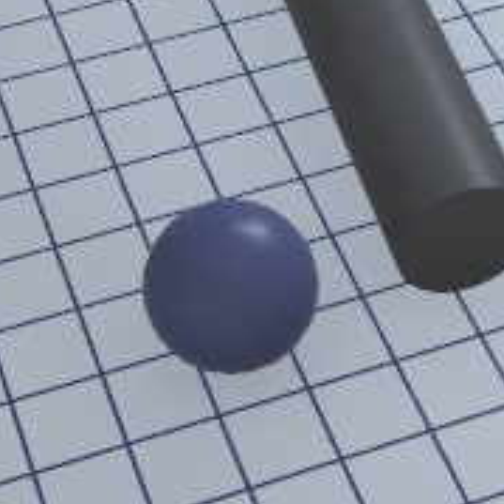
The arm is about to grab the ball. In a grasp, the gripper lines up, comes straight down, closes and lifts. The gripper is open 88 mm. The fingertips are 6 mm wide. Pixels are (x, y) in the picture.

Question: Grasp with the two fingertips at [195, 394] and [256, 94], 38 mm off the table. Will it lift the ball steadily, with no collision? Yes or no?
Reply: No
